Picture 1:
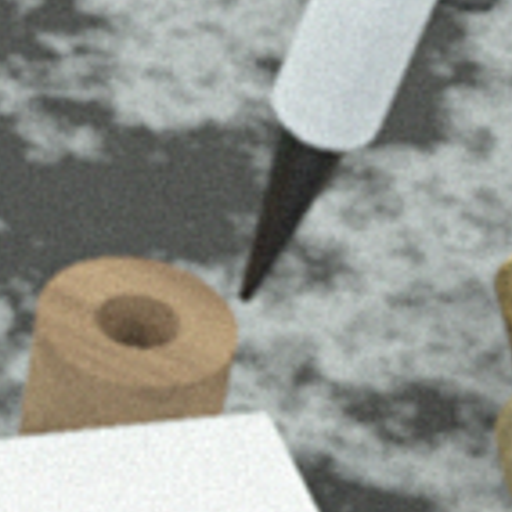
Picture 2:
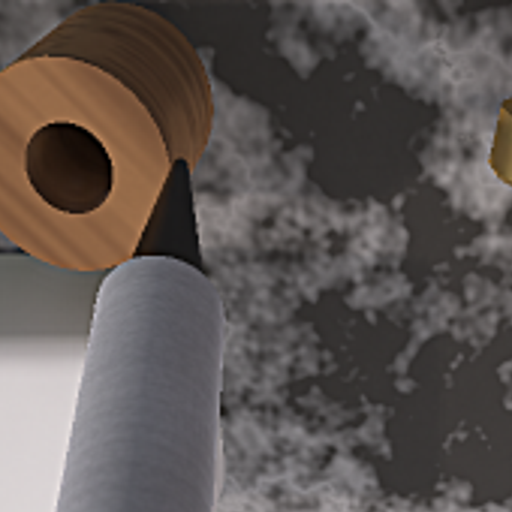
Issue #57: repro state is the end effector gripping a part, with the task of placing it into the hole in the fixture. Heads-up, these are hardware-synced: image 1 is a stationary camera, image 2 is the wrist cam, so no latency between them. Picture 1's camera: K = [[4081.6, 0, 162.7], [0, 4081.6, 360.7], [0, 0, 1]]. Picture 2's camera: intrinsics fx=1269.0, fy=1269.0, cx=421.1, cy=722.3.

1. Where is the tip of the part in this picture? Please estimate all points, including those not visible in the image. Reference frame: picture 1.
(245, 297)
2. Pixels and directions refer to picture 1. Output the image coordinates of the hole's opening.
(137, 320)
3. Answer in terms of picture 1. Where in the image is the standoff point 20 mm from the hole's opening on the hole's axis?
(161, 187)
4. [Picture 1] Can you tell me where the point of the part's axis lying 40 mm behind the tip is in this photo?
(345, 62)
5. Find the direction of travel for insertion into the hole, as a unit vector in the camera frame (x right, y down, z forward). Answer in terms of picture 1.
[-0.14, 0.76, 0.63]
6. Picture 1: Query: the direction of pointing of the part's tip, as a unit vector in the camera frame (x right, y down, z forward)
[-0.27, 0.65, 0.71]
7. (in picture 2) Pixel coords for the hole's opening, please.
(69, 168)
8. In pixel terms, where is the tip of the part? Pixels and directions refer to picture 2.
(180, 165)
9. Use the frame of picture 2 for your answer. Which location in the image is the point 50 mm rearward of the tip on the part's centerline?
(148, 417)
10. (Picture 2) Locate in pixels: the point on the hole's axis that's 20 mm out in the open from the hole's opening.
(24, 222)
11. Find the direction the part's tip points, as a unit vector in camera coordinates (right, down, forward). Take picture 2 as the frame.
[-0.07, -0.75, 0.66]
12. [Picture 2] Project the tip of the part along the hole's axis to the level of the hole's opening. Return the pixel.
(182, 162)
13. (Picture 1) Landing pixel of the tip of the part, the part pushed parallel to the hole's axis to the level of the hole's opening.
(243, 306)
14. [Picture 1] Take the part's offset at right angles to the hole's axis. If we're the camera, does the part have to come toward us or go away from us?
toward us
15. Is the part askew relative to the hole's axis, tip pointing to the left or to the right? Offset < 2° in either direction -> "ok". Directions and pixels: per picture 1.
left
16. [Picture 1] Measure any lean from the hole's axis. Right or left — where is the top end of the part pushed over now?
It is pushed over to the right.
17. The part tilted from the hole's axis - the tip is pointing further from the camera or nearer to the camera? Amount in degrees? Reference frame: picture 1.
further, 7°
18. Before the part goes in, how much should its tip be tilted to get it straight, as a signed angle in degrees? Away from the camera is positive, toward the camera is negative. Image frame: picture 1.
-7°
